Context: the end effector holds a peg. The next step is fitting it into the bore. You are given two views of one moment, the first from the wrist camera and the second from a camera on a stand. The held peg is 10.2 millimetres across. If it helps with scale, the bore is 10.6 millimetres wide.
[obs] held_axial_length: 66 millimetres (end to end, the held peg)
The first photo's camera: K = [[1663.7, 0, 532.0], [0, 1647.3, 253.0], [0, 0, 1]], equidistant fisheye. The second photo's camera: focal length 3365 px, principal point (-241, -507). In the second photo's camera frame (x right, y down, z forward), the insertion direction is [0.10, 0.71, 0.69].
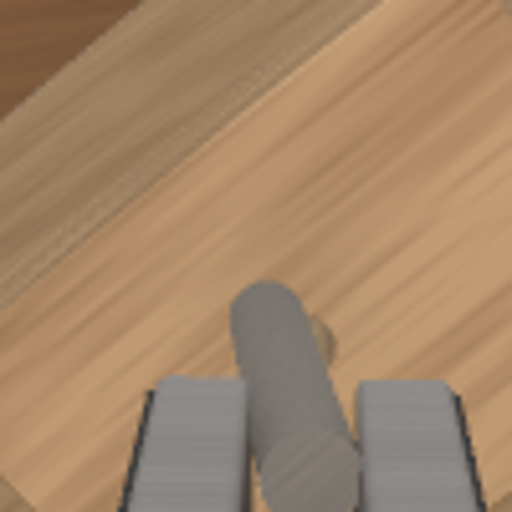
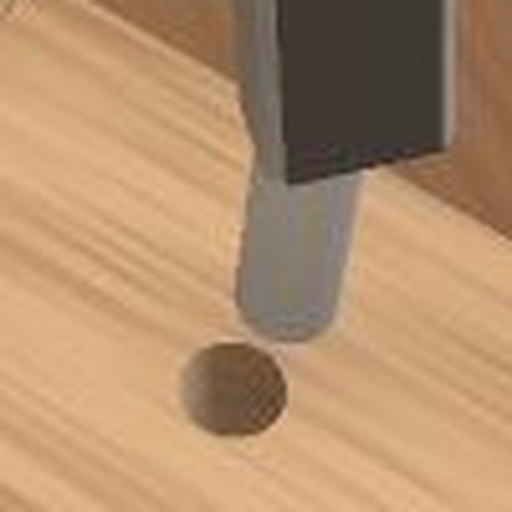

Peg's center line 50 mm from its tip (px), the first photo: (298, 430)
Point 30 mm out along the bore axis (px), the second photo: (231, 217)
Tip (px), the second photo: (286, 297)
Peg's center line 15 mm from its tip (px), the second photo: (299, 216)
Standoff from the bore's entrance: 7.2 mm
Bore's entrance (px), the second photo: (232, 389)

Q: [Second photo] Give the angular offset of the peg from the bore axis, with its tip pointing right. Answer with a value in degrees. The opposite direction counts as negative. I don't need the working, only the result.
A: -4
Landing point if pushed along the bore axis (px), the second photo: (285, 336)
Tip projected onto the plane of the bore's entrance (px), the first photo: (266, 302)
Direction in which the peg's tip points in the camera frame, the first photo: [-0.22, -0.20, 0.95]

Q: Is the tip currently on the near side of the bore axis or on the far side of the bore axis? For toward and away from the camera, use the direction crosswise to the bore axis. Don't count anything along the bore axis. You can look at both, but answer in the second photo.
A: Far side
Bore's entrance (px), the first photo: (298, 348)
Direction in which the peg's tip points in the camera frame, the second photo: [0.03, 0.68, 0.73]
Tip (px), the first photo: (267, 317)
